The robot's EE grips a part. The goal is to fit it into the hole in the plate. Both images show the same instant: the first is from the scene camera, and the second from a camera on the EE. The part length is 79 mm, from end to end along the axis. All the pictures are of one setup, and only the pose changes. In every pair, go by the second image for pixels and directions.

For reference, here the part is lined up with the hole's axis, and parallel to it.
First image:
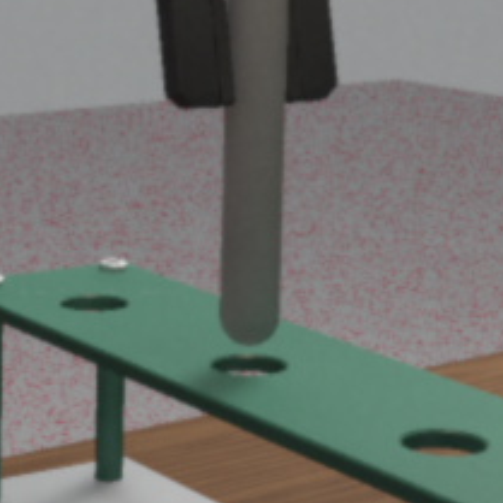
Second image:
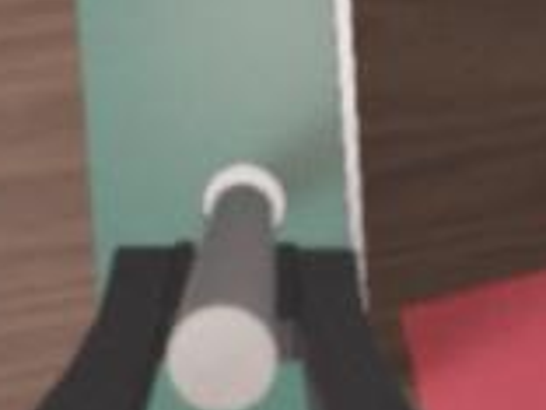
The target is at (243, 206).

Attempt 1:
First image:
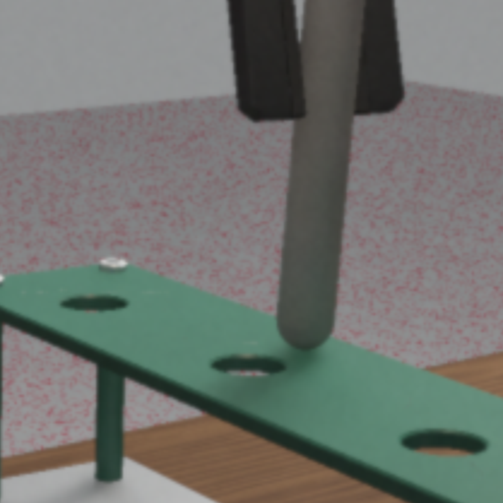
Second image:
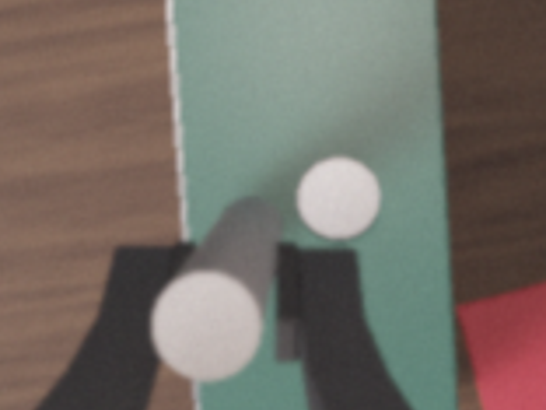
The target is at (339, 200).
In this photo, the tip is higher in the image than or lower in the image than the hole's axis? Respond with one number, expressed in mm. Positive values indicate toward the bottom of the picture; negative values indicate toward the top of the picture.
3.5
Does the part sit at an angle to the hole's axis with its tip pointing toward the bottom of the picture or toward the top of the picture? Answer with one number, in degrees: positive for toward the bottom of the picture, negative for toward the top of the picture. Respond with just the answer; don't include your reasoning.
3.6

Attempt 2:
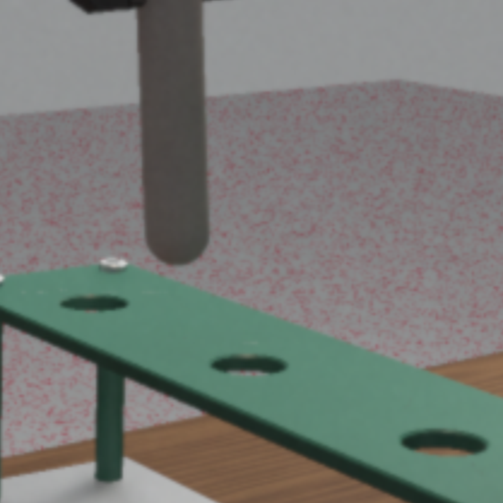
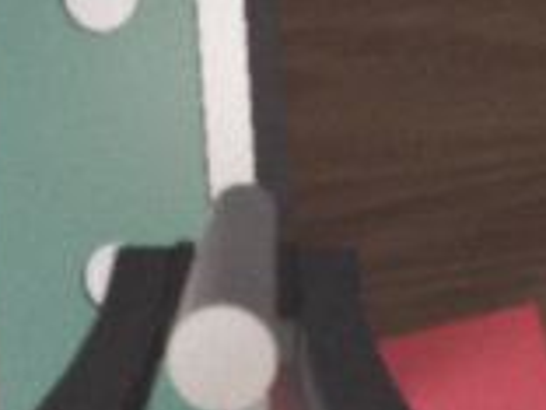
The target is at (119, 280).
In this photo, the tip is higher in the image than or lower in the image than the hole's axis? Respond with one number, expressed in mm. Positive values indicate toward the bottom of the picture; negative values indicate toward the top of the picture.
-14.3
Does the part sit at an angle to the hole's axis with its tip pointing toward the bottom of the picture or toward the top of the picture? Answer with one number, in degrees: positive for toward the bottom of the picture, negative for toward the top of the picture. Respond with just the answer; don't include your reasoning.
0.5
